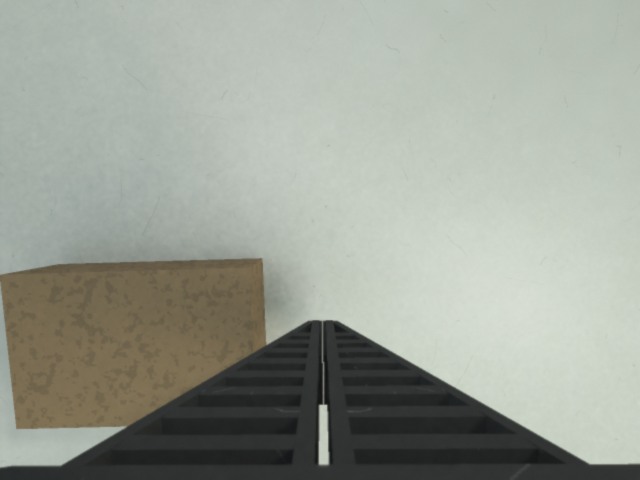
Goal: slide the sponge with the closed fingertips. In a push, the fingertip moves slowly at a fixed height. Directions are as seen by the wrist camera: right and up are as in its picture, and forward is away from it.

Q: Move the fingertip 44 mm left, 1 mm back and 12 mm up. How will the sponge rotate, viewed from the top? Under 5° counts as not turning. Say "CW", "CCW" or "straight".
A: CCW
